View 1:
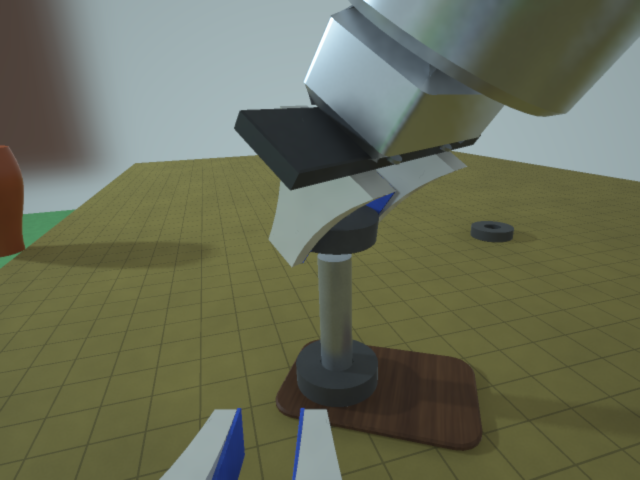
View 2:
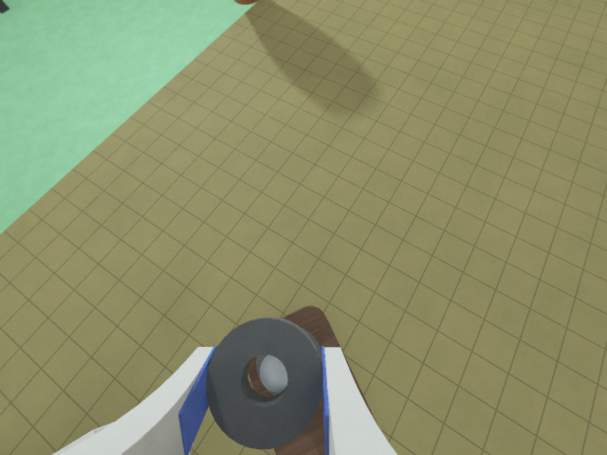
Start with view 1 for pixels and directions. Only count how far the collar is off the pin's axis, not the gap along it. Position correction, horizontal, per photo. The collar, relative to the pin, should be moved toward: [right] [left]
Right
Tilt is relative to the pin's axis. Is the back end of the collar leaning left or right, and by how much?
Right, 5°
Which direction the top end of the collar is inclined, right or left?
It is inclined to the right.
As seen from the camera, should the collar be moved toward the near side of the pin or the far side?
far
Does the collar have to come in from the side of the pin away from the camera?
No
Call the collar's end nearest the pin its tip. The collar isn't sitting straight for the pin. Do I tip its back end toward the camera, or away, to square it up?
Away
